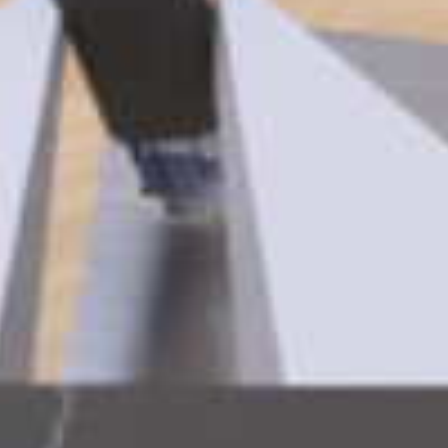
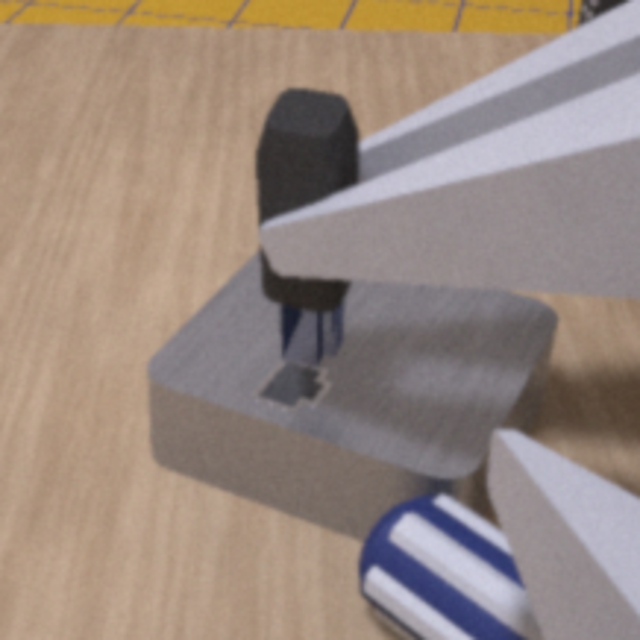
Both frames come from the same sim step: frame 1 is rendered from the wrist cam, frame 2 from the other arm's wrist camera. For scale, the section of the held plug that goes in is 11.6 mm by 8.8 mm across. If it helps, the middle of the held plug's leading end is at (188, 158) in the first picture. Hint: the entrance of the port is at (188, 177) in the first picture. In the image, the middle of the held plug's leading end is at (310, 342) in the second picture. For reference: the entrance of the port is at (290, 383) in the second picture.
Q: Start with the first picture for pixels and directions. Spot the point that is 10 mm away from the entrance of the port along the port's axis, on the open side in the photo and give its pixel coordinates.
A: (190, 136)
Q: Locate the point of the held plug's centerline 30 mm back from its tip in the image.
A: (140, 15)
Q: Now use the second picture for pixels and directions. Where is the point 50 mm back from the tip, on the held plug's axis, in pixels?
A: (307, 112)
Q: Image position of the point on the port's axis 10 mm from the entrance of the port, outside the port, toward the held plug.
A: (292, 339)
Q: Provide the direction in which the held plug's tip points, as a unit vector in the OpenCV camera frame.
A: [0.06, 0.69, 0.72]
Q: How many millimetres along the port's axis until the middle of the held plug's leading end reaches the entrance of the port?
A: 10.6 mm
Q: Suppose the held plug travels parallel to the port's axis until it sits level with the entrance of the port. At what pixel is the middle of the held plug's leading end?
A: (307, 389)
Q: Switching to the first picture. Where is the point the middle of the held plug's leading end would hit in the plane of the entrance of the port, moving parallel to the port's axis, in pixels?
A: (185, 201)
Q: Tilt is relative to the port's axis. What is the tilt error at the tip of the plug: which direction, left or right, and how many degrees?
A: Right, 12°
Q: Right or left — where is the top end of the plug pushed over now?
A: It is pushed over to the left.
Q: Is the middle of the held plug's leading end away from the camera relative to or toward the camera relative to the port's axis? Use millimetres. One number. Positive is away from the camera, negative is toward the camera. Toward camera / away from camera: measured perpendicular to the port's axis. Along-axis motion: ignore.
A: -3.5
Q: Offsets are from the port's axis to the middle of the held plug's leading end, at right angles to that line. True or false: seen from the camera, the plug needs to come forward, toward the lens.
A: False
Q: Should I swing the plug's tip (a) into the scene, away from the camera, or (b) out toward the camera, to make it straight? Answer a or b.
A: b
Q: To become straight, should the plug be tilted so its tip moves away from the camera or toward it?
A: It should be tilted so its tip moves toward the camera.
